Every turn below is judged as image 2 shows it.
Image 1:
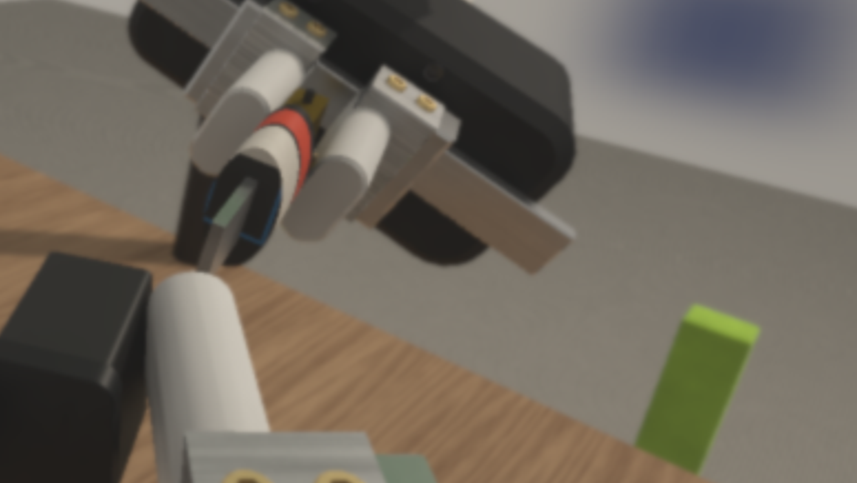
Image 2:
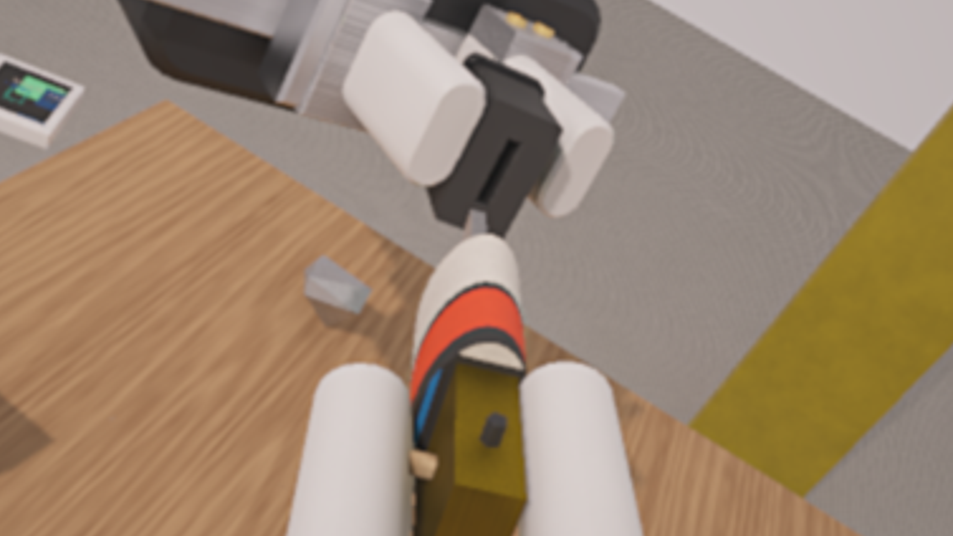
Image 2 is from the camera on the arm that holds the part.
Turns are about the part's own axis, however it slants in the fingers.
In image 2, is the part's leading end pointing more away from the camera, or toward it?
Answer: Away

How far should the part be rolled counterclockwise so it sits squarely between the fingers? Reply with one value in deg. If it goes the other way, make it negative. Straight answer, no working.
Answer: 16

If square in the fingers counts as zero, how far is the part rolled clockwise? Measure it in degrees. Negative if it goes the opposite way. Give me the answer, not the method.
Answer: 16
